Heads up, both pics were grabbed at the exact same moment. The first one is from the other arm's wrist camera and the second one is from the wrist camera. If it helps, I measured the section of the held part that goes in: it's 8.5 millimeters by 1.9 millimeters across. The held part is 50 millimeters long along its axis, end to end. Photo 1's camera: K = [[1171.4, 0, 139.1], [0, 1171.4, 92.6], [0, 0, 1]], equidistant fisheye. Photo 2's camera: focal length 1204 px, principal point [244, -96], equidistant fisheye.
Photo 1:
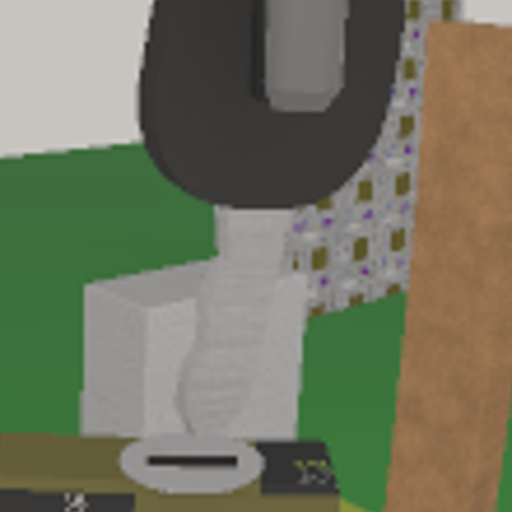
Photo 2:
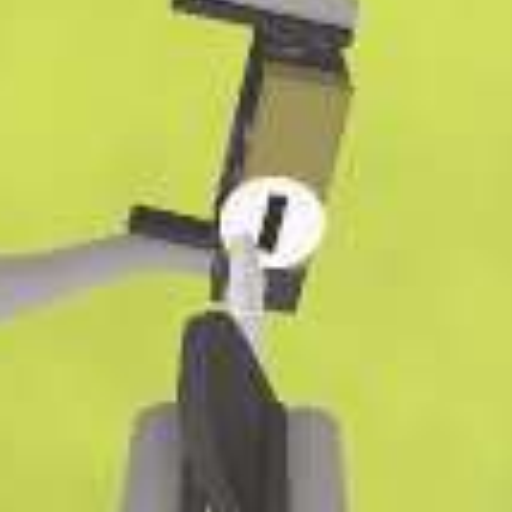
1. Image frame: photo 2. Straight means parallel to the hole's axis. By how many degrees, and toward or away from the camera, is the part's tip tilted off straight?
9 degrees, toward the camera.
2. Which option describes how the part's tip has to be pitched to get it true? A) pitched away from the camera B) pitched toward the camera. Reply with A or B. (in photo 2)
A
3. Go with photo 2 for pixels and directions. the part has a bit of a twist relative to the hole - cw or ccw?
ccw
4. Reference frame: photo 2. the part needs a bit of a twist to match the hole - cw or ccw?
cw
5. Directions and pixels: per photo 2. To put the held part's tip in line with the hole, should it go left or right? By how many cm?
right, 0.4 cm
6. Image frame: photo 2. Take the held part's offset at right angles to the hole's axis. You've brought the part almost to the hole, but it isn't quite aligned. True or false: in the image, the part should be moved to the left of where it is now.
False
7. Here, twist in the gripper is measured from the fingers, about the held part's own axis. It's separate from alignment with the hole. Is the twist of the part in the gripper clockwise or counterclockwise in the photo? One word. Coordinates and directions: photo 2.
counterclockwise
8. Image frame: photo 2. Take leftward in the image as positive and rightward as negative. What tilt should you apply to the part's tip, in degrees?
3°
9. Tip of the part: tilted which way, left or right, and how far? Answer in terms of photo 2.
3° to the right
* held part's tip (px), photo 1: [201, 432]
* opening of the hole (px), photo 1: [191, 461]
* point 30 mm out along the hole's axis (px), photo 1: [200, 169]
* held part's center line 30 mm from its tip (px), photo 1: [265, 129]
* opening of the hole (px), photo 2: [272, 223]
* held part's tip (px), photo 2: [246, 240]
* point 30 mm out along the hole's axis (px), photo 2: [282, 342]
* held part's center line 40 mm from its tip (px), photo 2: [240, 462]
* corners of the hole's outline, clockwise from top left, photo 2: [269, 192], [288, 196], [274, 253], [255, 250]
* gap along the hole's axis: 0.5 cm
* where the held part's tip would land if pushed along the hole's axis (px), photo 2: [245, 223]
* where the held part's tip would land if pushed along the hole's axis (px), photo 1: [199, 477]
